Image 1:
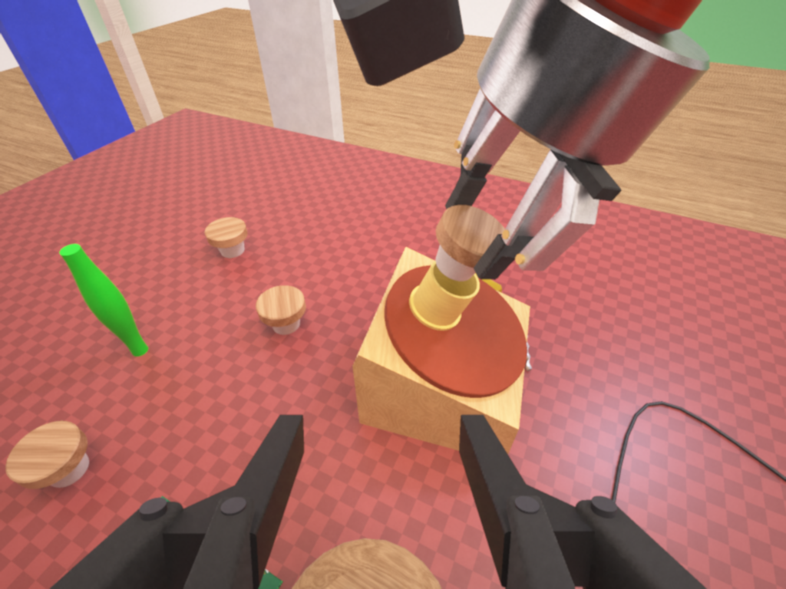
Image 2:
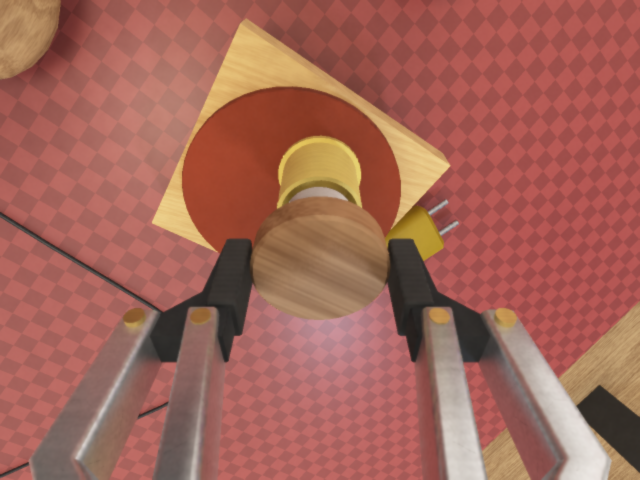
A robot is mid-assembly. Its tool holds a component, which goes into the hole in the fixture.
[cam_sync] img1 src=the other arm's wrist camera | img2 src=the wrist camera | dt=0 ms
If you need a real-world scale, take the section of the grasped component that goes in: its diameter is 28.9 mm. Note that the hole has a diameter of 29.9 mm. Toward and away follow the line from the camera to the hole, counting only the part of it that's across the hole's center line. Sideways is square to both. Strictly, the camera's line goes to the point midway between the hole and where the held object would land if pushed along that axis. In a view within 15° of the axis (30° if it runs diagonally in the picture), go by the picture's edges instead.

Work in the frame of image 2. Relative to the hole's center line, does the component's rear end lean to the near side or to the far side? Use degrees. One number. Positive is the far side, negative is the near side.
0
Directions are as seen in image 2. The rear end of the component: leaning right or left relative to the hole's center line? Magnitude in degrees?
1° right
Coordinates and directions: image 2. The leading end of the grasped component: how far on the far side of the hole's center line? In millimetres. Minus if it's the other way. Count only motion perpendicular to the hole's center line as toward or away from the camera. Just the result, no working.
-6.5
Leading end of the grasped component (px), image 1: (454,265)
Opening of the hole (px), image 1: (455,277)
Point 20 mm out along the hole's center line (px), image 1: (470,255)
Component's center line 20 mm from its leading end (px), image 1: (469,241)
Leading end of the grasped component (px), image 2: (318,216)
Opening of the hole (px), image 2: (319,214)
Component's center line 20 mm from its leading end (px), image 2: (319,253)
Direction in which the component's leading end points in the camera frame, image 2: [-0.02, -0.61, 0.79]
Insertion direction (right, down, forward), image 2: [0.00, -0.61, 0.79]
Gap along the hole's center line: 11.1 mm
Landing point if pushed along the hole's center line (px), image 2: (318,200)
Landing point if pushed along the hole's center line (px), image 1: (446,277)
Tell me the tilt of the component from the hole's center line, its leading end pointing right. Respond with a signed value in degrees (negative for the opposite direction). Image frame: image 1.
1
